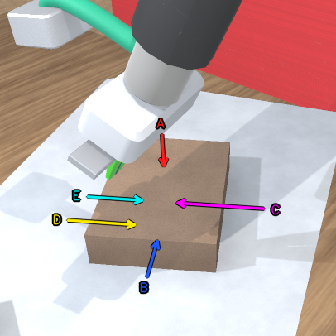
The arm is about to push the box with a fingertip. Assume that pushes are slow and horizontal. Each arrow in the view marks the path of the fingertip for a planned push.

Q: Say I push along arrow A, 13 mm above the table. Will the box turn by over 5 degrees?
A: No

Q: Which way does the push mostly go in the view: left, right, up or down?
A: down

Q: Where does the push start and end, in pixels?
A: From (162, 134) to (163, 165)
